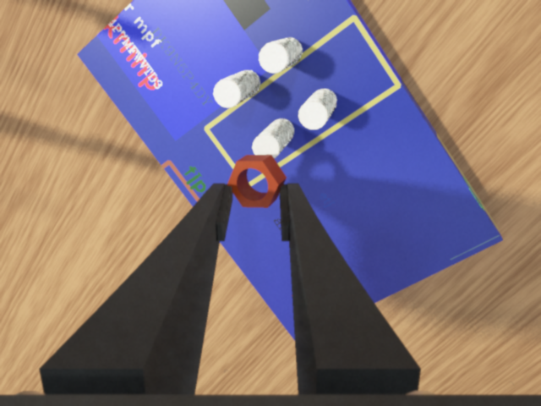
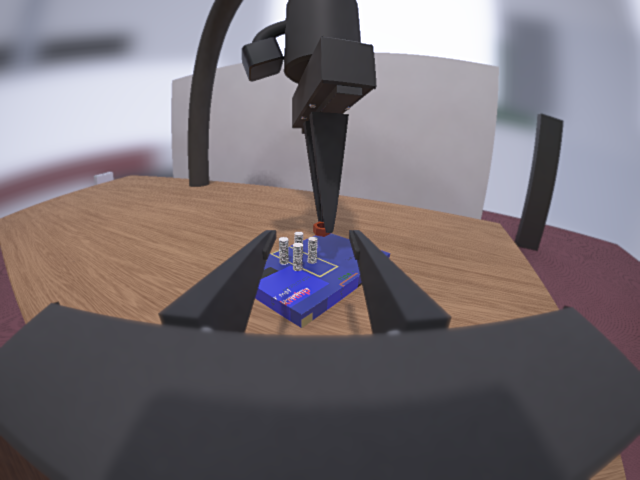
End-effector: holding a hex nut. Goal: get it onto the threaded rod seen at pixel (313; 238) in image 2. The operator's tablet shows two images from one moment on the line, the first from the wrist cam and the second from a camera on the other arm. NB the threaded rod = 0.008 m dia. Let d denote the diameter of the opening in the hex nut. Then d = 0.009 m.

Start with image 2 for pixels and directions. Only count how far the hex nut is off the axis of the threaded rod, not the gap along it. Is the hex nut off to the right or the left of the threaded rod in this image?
The right
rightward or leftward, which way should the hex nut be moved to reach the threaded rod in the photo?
leftward
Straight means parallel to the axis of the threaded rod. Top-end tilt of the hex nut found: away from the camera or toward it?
The top end is tilted 8° toward the camera.
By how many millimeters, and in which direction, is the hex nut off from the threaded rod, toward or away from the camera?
2 mm away from the camera
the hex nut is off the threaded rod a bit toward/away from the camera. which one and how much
away, 2 mm
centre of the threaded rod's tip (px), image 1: (265, 148)
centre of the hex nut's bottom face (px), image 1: (261, 177)
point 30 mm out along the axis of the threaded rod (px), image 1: (233, 181)
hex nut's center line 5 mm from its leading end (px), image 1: (254, 182)
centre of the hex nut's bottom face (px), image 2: (321, 232)
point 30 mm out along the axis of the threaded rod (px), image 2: (314, 203)
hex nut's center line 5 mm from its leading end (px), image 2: (322, 227)
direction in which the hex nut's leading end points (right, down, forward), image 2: [-0.09, 0.86, 0.50]
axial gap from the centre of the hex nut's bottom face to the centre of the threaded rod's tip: 5 mm
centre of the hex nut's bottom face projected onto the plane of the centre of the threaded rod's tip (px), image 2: (321, 238)
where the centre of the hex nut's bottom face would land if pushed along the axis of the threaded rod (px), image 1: (265, 172)
